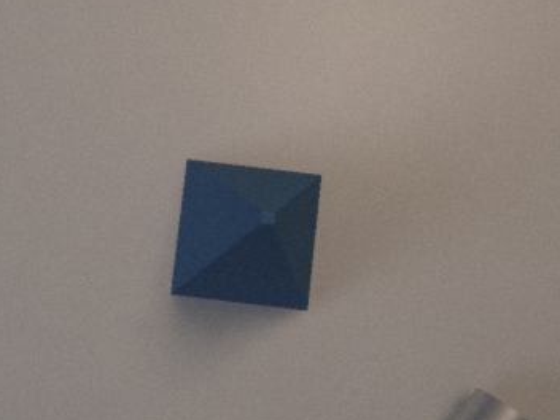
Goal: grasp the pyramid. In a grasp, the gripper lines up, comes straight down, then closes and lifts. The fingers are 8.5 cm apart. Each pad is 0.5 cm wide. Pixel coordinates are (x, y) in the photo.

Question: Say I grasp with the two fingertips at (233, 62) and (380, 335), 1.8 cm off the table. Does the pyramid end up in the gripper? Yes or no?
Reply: No
